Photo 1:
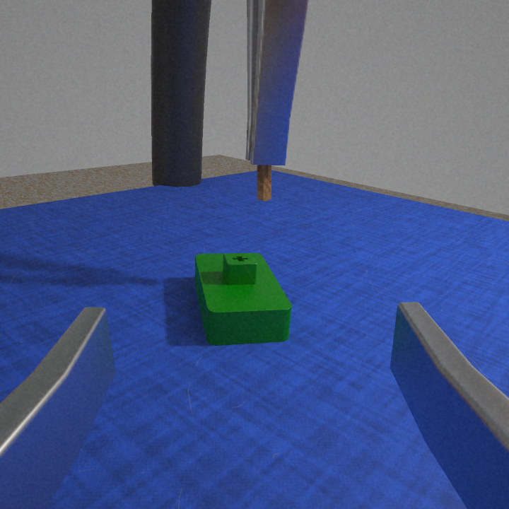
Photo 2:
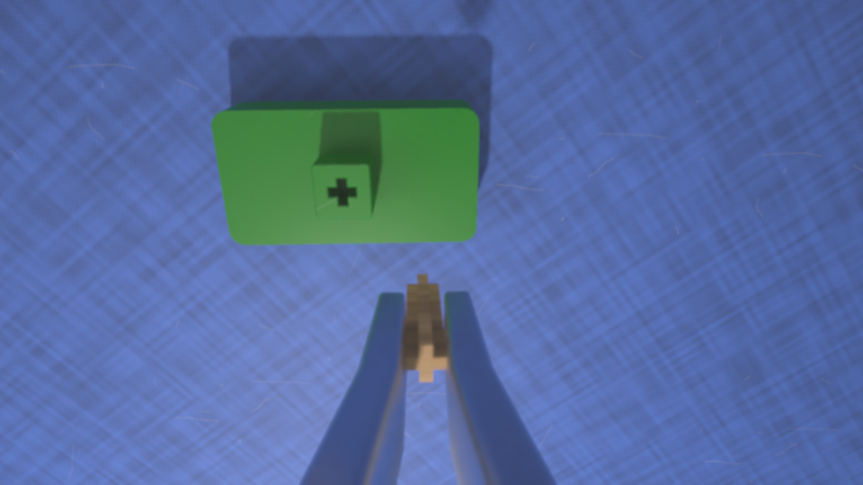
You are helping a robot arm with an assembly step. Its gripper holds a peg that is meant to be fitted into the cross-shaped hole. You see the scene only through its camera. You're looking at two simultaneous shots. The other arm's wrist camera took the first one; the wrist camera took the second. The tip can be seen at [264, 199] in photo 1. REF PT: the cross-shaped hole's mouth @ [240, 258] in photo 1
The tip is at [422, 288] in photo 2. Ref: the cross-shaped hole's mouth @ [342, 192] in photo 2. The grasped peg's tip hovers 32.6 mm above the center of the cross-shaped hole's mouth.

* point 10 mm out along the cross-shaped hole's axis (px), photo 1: [240, 243]
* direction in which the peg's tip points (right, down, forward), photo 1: [0.00, 0.93, 0.37]
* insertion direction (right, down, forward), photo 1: [-0.06, 0.93, 0.37]
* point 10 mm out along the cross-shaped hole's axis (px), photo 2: [338, 201]
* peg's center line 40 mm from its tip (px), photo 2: [426, 362]
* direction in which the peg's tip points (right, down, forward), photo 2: [-0.03, -0.33, 0.94]
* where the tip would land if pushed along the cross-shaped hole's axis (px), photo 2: [421, 245]
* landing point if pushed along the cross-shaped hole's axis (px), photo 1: [260, 244]
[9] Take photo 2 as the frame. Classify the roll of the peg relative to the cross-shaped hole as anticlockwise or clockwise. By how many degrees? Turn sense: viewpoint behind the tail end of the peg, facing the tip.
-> 0.0°
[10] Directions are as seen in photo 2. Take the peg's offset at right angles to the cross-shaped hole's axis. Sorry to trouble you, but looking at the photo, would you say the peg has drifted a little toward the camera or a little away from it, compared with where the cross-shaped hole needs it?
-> away
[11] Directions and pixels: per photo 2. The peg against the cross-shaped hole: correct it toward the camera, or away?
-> toward the camera
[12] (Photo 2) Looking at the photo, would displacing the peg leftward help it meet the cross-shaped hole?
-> Yes
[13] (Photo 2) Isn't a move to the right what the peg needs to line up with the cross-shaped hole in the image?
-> No
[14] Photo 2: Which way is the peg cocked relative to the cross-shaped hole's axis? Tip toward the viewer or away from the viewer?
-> away
